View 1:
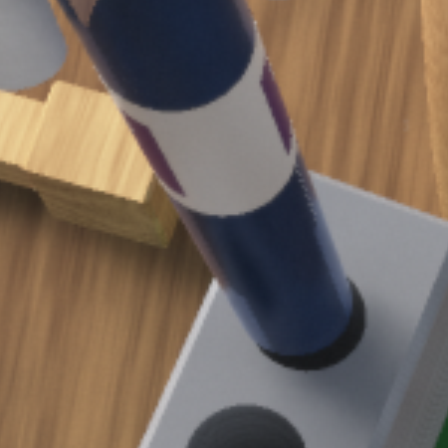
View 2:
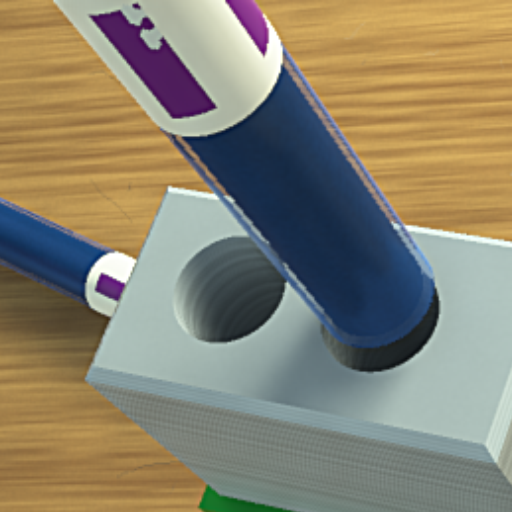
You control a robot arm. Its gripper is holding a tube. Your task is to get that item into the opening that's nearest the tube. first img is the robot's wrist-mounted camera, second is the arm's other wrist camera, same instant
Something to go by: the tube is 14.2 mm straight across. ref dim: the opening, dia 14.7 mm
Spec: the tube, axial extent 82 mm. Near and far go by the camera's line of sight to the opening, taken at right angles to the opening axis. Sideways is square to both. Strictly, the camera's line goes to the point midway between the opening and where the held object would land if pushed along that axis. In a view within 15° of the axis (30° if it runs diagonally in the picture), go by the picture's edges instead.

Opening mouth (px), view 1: (307, 316)
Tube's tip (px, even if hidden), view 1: (296, 304)
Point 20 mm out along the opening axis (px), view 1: (285, 245)
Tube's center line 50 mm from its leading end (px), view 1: (203, 103)
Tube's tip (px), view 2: (380, 298)
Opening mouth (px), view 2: (380, 316)
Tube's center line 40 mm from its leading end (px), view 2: (217, 80)
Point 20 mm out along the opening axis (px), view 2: (313, 226)
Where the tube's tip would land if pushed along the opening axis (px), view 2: (385, 306)
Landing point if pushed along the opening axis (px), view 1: (297, 310)
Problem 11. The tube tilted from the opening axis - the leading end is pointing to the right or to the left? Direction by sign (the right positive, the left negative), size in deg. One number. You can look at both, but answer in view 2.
0
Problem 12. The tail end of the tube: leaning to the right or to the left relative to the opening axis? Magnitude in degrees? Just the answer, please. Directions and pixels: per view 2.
0 degrees
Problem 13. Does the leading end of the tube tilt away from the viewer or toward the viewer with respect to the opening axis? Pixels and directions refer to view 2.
Toward
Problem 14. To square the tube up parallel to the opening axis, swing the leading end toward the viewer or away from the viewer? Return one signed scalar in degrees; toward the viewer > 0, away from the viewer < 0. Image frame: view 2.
-3
